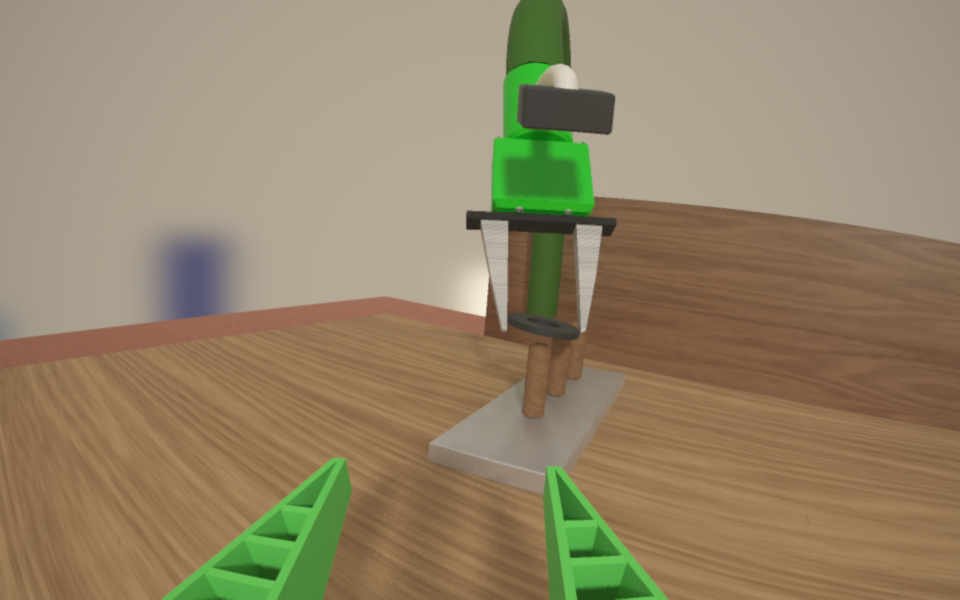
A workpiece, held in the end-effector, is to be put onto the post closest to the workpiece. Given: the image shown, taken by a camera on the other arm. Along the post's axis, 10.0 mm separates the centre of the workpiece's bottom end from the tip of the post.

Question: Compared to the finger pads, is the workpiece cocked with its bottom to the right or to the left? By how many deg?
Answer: Hard to tell from this view: somewhere between 26° left and 9° right. I'd look again from closer, or from another side.
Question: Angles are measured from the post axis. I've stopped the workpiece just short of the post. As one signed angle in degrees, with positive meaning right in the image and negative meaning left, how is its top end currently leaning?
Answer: 7°
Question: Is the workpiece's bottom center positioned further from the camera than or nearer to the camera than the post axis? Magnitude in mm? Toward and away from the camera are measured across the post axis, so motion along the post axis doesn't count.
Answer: Can't tell exactly from this view: somewhere between 8 mm nearer and 5 mm further. A closer look or another angle would help.
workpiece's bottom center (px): [542, 329]
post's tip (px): [540, 344]
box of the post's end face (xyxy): [531, 342, 549, 347]
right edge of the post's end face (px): [549, 345]
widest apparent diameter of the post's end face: 18 px
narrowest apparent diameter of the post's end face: 4 px
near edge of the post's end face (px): [540, 347]
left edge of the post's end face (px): [531, 344]
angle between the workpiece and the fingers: 30°
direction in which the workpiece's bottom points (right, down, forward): [-0.21, 0.97, 0.15]
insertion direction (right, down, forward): [-0.08, 0.99, 0.15]
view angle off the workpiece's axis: 80°
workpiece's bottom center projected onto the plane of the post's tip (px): [540, 343]
